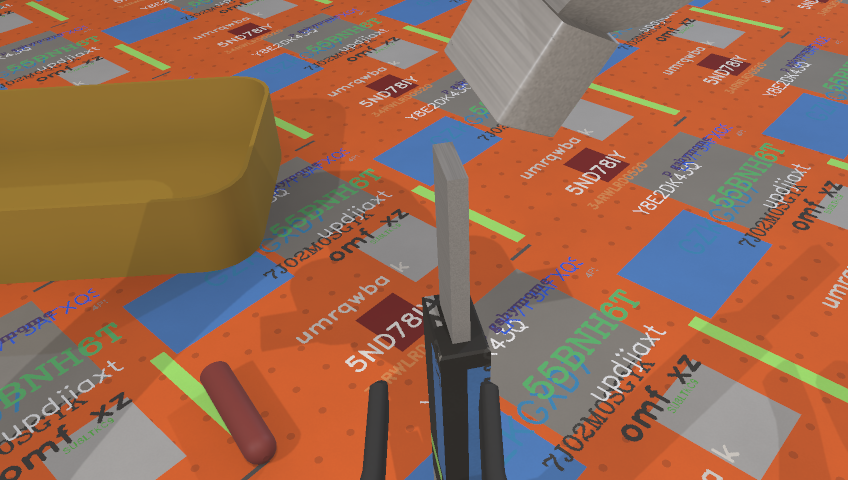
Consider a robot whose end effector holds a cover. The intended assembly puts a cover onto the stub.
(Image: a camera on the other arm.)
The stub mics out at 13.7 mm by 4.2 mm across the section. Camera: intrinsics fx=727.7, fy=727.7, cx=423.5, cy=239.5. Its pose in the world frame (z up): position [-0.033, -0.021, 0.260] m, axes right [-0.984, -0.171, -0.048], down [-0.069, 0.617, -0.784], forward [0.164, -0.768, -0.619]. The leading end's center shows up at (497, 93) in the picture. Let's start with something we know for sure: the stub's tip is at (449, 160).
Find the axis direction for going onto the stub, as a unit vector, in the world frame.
[0.00, 0.00, -1.00]

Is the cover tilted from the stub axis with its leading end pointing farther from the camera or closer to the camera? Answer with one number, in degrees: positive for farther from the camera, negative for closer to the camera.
-3.7

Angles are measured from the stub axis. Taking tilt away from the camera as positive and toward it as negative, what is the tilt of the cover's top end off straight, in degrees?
+3.7°

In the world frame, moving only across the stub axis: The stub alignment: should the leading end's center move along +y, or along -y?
+y

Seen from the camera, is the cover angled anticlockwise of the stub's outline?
Yes

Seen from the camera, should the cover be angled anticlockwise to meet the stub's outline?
No

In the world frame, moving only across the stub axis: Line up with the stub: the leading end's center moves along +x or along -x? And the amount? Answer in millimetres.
+x, 9.0 mm

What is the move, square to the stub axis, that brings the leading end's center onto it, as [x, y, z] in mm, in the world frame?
[9.0, 1.0, 0.0]

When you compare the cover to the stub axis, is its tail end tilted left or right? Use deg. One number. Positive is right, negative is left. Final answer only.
30.4

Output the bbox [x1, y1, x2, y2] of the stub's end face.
[432, 141, 468, 180]

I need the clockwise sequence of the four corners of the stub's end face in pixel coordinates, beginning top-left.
(432, 144), (452, 141), (468, 177), (447, 180)

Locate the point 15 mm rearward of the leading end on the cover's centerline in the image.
(542, 22)

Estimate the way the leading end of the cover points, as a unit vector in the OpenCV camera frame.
[-0.47, 0.71, 0.52]

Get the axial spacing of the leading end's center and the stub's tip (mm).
14.3 mm

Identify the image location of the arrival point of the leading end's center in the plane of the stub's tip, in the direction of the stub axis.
(495, 160)

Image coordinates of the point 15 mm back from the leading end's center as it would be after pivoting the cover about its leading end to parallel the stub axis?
(498, 13)

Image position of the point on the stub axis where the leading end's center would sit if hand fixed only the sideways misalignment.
(447, 94)
